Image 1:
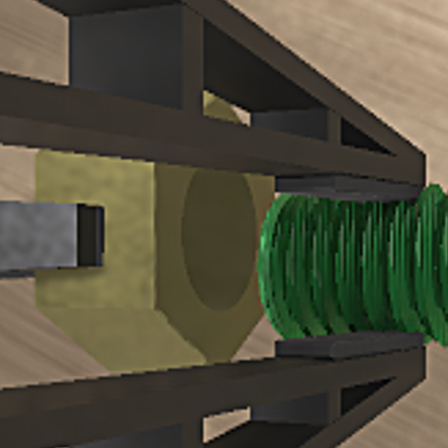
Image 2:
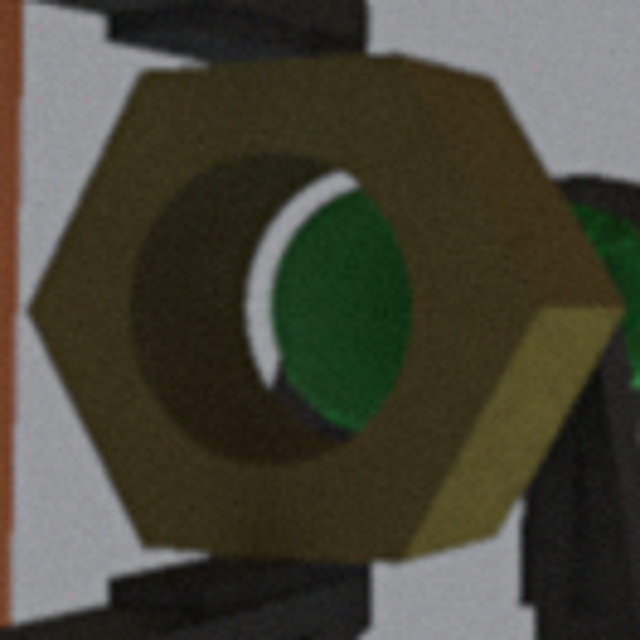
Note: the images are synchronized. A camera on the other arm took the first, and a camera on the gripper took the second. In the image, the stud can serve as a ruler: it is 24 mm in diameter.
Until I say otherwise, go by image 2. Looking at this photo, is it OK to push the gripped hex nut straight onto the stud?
Not yet. Shift the gripped hex nut 5.0 mm further from the camera. Then push it straight on.
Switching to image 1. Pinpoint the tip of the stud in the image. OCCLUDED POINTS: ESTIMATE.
[289, 265]
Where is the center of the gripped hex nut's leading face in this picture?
[221, 233]
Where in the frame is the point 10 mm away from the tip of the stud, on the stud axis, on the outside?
[231, 265]
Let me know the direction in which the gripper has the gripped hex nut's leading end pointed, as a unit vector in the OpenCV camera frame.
[0.93, 0.00, -0.36]
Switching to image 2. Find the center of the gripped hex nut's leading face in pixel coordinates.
[374, 308]
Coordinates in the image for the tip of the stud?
[377, 307]
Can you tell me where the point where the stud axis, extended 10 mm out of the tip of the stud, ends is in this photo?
[330, 307]
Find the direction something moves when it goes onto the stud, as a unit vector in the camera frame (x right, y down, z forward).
[0.48, 0.00, 0.88]
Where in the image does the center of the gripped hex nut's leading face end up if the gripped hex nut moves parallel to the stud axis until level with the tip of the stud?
[428, 308]
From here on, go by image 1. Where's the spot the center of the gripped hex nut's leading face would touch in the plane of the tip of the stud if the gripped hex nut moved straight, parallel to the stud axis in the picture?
[289, 232]
